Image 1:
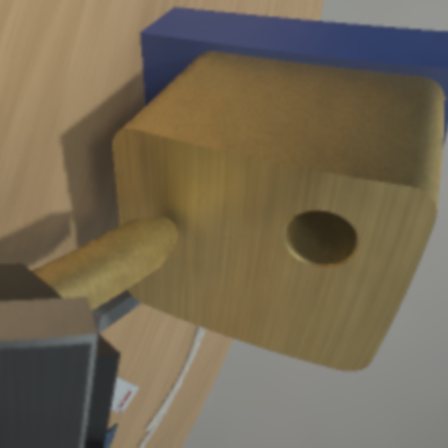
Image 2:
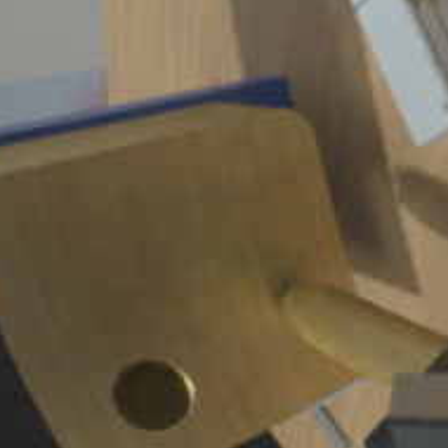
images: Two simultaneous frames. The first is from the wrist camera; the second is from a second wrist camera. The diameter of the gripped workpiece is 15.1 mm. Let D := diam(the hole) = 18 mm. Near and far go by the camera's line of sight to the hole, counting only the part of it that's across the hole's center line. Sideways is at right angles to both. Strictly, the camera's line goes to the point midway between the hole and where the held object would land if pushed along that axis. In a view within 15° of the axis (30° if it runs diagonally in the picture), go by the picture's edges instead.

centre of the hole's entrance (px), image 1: [320, 240]
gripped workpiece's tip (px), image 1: [165, 230]
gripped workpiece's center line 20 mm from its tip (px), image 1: [112, 262]
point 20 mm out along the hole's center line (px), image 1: [292, 303]
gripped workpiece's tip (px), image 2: [298, 299]
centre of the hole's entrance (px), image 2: [153, 398]
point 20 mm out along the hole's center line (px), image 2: [184, 443]
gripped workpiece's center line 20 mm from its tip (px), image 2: [361, 334]
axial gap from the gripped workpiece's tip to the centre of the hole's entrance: 2 mm
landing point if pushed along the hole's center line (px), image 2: [293, 296]
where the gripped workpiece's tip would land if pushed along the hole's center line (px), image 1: [169, 225]
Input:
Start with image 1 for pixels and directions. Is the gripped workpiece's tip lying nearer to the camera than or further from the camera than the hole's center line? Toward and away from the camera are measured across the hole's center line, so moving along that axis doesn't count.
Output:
further
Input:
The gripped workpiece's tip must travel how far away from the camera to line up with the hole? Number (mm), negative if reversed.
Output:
-22
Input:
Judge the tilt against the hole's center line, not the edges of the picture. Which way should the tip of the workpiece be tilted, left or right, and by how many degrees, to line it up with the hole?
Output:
Left, 12.7 degrees
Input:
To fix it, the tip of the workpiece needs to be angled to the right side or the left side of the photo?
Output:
It needs to be angled to the left side.
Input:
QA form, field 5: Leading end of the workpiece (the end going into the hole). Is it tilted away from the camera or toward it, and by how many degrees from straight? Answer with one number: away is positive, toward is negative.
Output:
8.5°
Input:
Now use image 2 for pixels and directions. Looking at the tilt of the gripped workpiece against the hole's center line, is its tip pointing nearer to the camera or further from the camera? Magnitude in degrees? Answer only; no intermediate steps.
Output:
14.6° nearer
